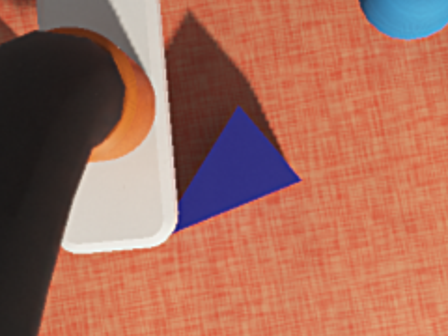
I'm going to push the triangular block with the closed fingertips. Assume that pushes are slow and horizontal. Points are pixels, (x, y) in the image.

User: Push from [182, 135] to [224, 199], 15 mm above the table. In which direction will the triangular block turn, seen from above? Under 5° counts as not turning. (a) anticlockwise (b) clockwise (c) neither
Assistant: a
